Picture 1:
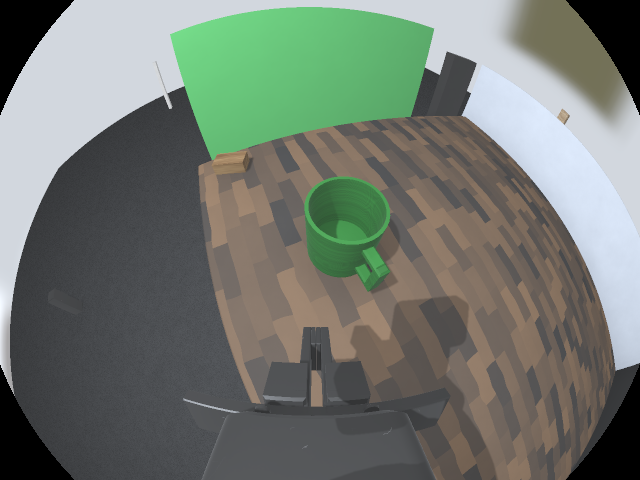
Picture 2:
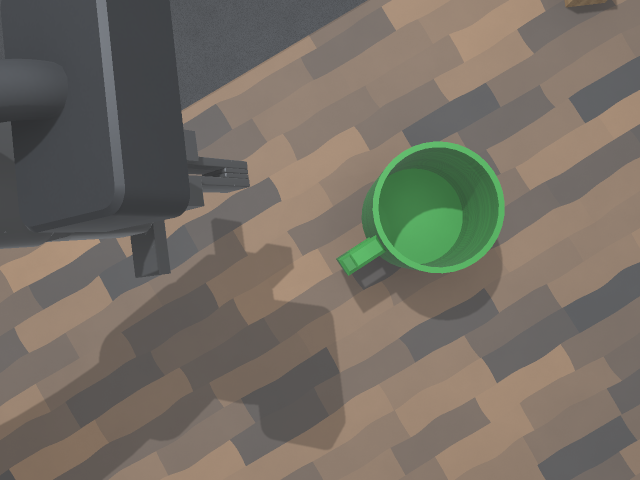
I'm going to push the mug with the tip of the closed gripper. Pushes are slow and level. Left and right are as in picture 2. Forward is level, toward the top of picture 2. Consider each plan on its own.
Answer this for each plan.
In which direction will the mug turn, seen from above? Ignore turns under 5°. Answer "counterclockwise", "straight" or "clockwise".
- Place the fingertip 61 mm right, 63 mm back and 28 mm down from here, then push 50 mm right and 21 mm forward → counterclockwise
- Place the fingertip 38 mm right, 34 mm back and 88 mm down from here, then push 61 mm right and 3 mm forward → counterclockwise
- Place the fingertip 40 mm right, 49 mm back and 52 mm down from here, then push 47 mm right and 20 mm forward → straight
